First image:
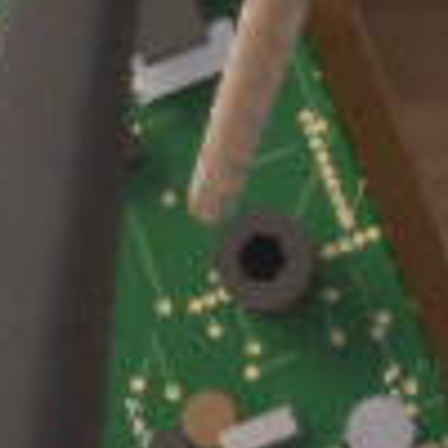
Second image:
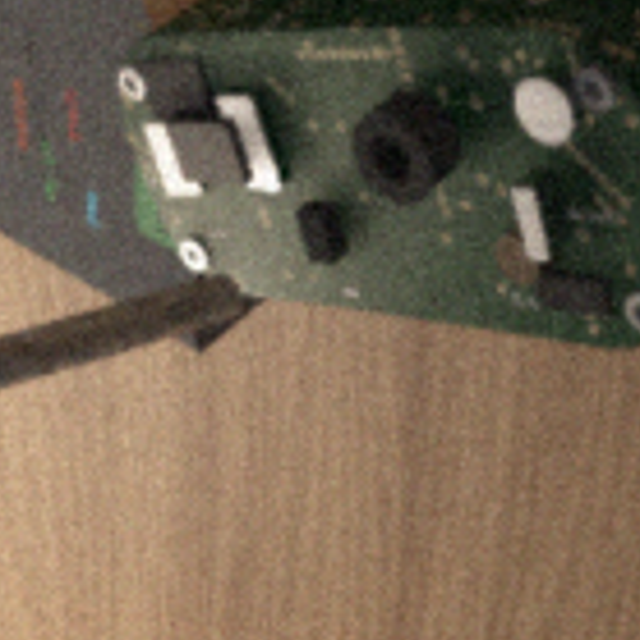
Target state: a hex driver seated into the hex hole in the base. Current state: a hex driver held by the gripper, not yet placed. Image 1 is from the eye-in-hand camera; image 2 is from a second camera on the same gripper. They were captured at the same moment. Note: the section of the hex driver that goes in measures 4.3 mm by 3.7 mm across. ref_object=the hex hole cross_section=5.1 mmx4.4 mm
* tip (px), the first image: (210, 203)
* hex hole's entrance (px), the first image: (263, 258)
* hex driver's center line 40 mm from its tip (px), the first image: (264, 41)
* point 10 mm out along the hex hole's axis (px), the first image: (245, 240)
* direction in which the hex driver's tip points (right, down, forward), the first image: [-0.09, 0.48, 0.87]
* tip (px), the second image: (228, 295)
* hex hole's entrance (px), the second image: (390, 160)
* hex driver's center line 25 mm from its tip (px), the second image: (35, 352)
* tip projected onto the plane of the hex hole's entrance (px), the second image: (390, 157)
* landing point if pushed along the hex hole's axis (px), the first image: (266, 258)

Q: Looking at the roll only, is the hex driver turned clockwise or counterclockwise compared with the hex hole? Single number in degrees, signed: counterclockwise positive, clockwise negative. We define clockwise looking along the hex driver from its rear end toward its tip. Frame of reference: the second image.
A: -21

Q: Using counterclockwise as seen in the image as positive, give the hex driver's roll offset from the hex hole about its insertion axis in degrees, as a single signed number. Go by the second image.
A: -21

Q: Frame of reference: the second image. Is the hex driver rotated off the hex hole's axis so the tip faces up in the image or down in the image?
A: down

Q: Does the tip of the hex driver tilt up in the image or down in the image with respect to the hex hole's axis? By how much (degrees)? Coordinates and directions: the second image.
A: down, 15°

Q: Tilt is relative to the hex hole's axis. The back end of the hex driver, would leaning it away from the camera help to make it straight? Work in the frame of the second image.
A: Yes

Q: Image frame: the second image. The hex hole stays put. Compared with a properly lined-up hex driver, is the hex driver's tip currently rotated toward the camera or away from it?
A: The tip is rotated 9° away from the camera.
